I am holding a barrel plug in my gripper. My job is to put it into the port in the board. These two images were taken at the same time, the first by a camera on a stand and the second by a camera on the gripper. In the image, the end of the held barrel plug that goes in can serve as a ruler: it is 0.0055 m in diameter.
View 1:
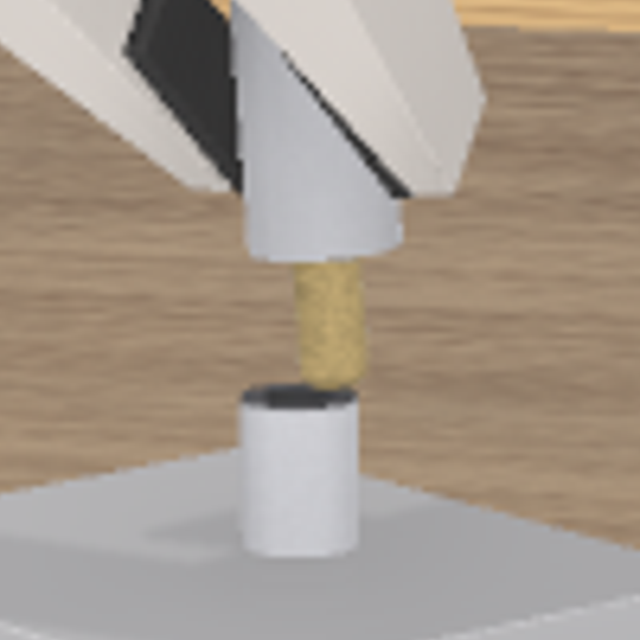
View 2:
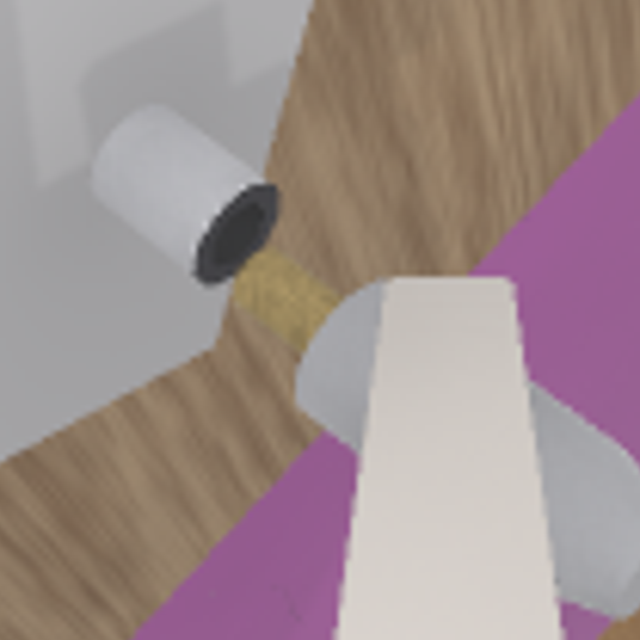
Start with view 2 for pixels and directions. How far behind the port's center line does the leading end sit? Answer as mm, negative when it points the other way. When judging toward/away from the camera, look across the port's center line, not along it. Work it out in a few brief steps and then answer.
View 2: leading end at (250, 271), port at (237, 234)
View 1: leading end at (335, 384), port at (298, 396)
Let g be the gap along the axis, d the offset away from view 2's camera, and s the offset downward in view 2
s ≈ 1.7 mm
In view 2 it looks 2.6 mm out along the axis: 0.89 g + 0.45 d = 2.6
In view 1 it looks 2.9 mm across the axis (right is positive): 1.0 d - 0.07 s = 2.9
Solving: g = 1.4 mm, d = 3.0 mm
=> 3.0
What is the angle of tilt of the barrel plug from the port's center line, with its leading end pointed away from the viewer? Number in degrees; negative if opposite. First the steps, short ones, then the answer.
Leading end at (250, 271)
30 mm back along its center line: (537, 489)
If it were straight, that would be at (539, 498)
The difference has a component of 7.0 px toward the viewer
At about 3.6 px/mm, that's 7.0 / 3.6 = 1.9 mm
Its tail end leans asin(1.9 / 30) = 4° that way, so its leading end points away from the viewer
=> 4
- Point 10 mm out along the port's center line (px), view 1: (297, 272)
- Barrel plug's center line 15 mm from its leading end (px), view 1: (321, 196)
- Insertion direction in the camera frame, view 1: [0.02, 0.95, 0.30]
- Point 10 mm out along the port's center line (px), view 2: (330, 306)
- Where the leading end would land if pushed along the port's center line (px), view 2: (238, 262)
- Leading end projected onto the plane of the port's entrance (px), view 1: (335, 401)
